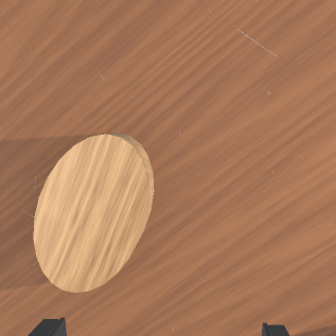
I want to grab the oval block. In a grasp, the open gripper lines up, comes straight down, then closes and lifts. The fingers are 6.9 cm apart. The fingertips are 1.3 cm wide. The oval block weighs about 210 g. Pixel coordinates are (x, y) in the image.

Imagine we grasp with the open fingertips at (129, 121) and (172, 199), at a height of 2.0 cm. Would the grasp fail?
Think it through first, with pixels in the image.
Way in: clear.
The fingers overlap it by 1.9 cm from their tips.
They meet a corner or a slope.
That's too steep for friction to hold.
Answer: Yes.
